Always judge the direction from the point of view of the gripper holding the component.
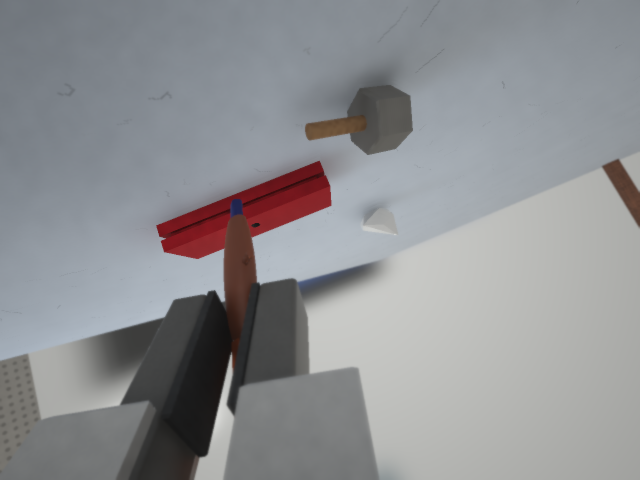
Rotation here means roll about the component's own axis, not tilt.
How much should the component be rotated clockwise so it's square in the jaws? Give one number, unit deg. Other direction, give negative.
-31
